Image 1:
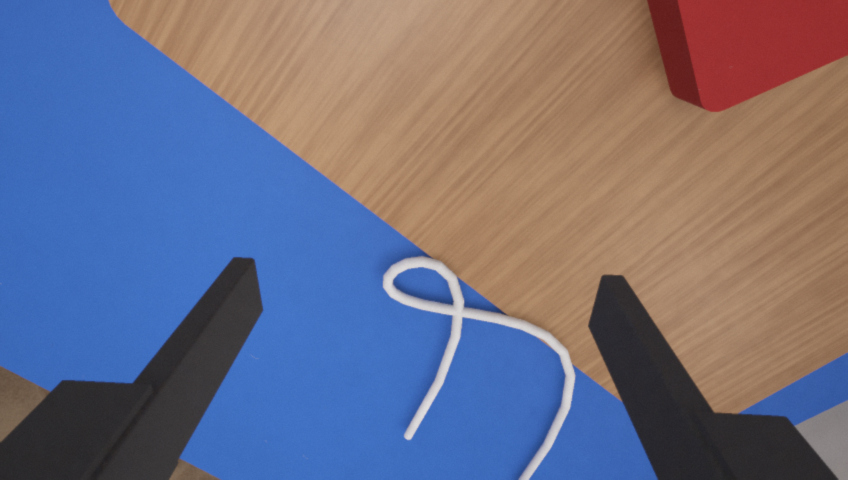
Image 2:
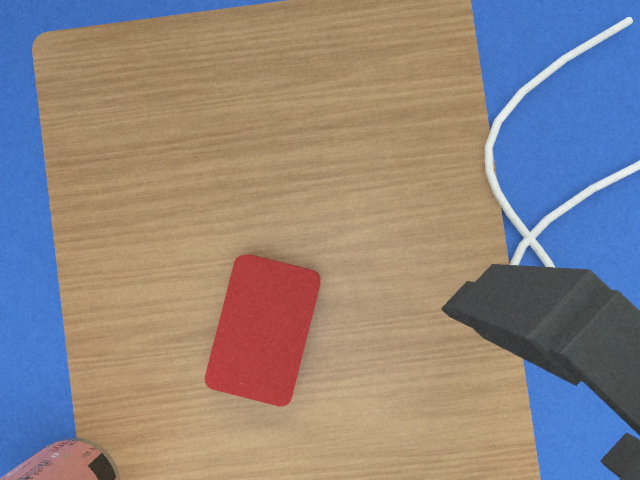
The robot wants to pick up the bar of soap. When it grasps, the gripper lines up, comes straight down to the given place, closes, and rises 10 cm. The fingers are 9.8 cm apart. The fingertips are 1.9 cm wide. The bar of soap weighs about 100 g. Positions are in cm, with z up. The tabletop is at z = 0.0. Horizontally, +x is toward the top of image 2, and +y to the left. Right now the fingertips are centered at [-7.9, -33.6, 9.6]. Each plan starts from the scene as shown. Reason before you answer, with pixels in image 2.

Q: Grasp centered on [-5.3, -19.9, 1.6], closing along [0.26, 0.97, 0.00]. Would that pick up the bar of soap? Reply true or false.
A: Open fingertips: [200, 284] and [343, 322]
Their height above the table: 1.6 cm
Way in: clear.
The fingers overlap it by 1.0 cm from their tips.
Width at the pads: 5.6 cm
Once gripped, the pads press on it head-on.
Weight: about 100 g
Center of mass: [265, 326], 1.7 cm horizontally from the middle of where it's gripped
The pads can hold that.
Answer: true

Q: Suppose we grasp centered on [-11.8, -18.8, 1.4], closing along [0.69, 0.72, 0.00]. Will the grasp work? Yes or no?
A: Open fingertips: [201, 349] and [307, 453]
Their height above the table: 1.4 cm
Way in: clear.
The fingers overlap it by 1.2 cm from their tips.
They meet a corner or a slope.
That's too steep for friction to hold.
Answer: No
